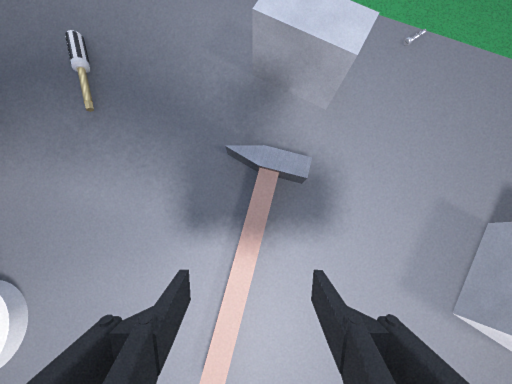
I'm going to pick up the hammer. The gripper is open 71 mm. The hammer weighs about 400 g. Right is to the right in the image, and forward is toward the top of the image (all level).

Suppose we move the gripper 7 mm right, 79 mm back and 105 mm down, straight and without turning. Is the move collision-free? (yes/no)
no
